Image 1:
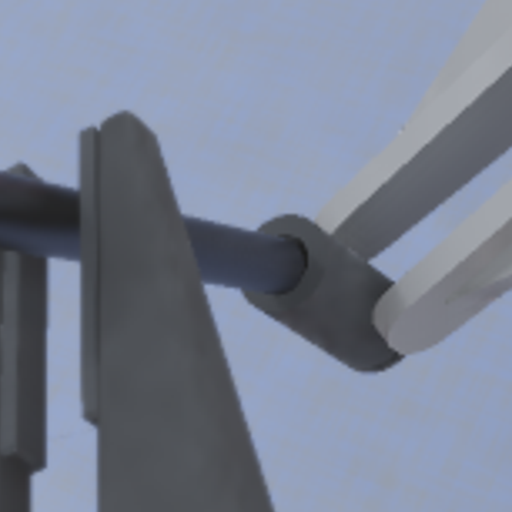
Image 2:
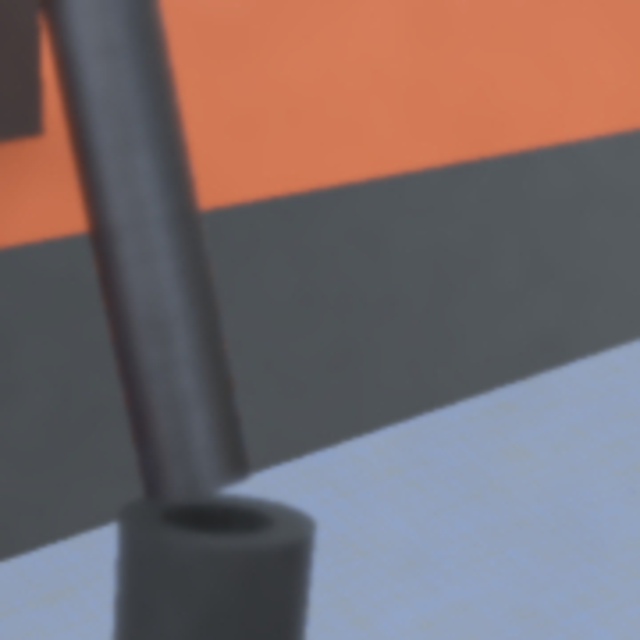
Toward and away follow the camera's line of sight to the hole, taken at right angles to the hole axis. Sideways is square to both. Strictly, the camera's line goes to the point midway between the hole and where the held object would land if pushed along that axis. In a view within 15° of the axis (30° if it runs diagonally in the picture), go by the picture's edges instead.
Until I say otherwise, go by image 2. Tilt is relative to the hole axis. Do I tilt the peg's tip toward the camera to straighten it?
No.
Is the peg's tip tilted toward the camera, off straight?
Yes.
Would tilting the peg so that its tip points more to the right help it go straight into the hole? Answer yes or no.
no
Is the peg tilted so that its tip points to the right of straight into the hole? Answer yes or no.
yes
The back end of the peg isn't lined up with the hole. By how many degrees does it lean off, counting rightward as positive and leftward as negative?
-15°
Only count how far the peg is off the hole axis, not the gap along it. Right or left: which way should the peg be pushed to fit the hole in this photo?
It should be pushed to the right.
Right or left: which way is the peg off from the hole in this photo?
It's off to the left.
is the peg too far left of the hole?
yes
